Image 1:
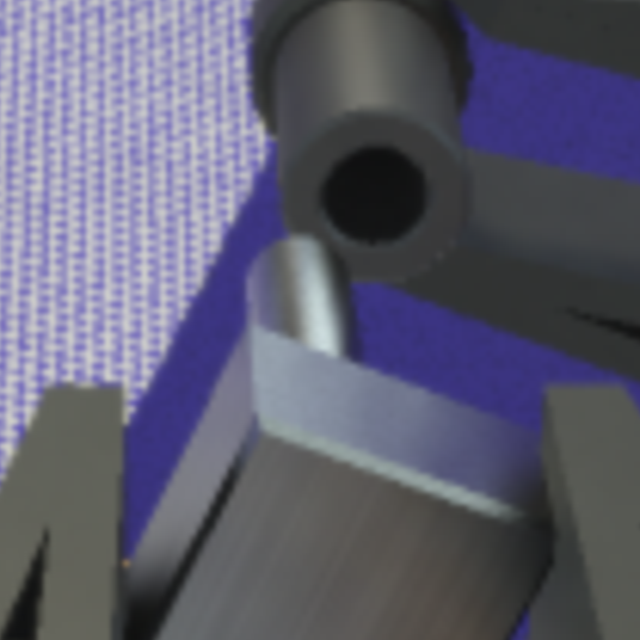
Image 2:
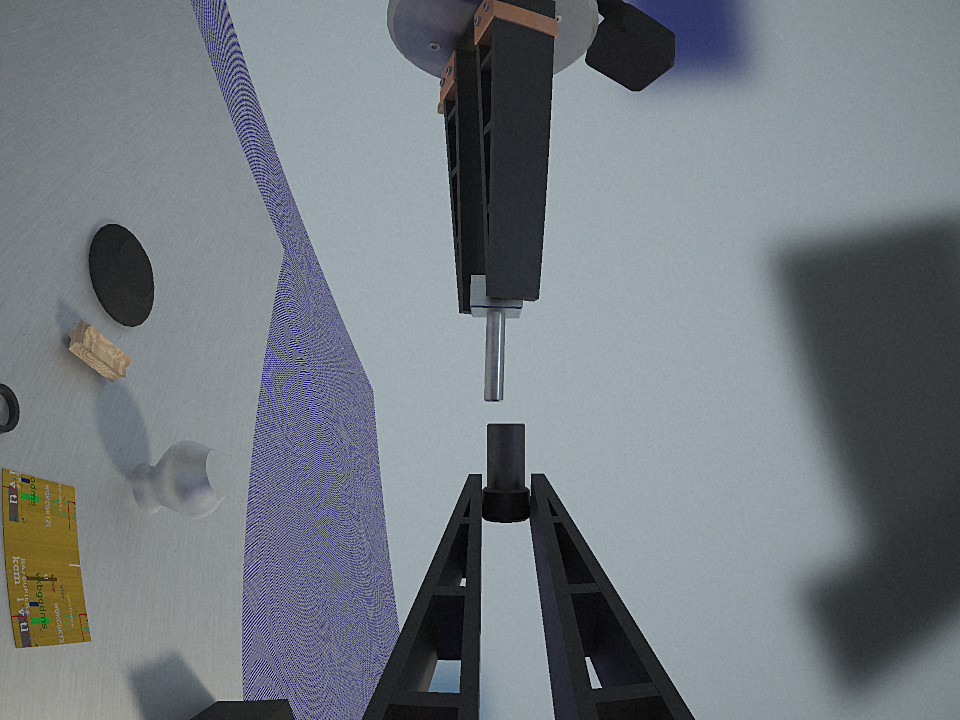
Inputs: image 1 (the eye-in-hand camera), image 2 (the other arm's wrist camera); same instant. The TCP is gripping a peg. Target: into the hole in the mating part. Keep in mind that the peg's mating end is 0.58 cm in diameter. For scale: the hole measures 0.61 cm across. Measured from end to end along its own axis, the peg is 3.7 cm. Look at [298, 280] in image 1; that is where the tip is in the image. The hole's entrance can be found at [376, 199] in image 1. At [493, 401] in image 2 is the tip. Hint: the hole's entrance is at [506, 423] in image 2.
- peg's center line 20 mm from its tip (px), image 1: [320, 443]
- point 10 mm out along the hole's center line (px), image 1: [385, 272]
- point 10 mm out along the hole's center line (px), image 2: [506, 389]
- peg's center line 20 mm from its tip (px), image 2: [495, 335]
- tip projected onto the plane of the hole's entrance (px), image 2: [493, 423]
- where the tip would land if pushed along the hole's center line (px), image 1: [295, 231]
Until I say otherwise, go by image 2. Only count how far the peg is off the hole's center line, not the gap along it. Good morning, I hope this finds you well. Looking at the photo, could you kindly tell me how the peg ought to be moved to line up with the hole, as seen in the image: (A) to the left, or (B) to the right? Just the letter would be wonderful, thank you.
B
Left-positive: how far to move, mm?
-3.7 mm
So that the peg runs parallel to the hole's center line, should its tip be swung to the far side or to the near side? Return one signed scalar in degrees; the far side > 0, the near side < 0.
-1
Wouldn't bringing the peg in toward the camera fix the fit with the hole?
Yes
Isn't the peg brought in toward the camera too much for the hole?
No
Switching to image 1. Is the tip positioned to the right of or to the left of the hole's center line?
left
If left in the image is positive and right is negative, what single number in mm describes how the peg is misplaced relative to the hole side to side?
+4.8 mm
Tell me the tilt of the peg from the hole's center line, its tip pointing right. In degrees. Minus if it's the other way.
-2
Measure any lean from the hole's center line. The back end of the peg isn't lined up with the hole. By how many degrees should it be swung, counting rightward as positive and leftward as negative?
-2°
